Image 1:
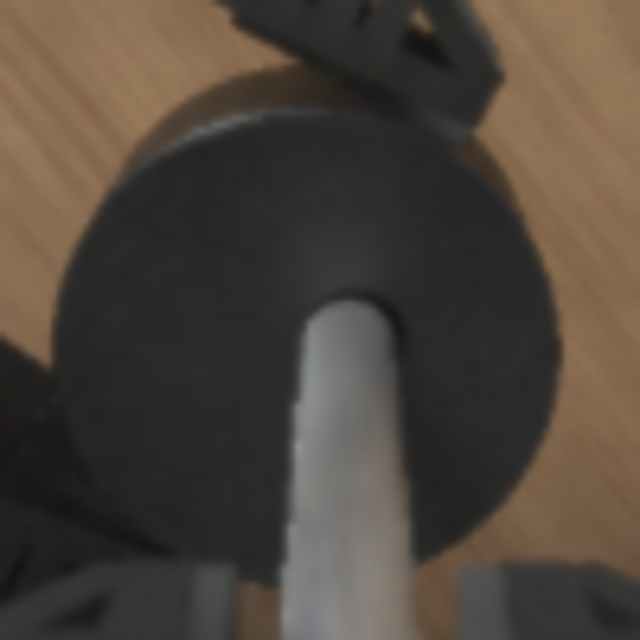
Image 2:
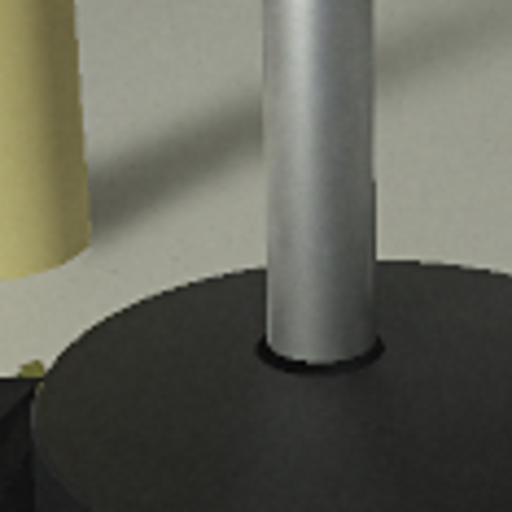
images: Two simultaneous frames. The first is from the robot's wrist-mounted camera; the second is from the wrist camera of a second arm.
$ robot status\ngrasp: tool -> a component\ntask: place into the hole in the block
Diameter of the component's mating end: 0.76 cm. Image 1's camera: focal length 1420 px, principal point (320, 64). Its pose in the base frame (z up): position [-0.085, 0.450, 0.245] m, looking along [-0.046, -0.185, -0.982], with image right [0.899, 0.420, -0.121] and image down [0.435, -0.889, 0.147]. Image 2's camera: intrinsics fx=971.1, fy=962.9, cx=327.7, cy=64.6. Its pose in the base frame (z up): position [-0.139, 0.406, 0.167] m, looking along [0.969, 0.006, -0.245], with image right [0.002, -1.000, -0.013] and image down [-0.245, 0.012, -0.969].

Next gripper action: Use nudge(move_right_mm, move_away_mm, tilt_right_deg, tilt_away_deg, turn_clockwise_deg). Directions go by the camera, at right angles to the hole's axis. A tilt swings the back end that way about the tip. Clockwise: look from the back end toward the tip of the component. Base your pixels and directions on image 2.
nudge(-0.1, 0.4, 0, 0, 0)

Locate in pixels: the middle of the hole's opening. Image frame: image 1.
(353, 341)

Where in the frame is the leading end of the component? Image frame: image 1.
(348, 344)

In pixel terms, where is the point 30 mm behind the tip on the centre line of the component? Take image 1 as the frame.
(349, 528)

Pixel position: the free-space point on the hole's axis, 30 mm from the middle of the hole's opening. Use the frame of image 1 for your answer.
(355, 522)

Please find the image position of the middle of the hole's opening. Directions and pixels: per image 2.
(319, 346)

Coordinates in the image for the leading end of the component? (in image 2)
(321, 338)

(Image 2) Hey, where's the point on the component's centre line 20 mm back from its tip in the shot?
(318, 58)

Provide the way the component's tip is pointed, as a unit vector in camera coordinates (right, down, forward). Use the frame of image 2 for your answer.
[0.01, 0.99, 0.13]

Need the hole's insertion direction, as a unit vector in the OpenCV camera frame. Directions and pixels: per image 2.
[0.01, 0.99, 0.13]

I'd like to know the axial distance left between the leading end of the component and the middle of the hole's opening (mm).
1 mm

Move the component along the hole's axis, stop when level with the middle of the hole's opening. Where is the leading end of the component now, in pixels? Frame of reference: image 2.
(321, 349)

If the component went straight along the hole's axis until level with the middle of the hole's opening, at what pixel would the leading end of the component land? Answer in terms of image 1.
(348, 340)

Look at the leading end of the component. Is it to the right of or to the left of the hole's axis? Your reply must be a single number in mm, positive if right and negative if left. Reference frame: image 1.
0

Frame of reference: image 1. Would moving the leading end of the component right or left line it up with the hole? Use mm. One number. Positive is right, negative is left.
0
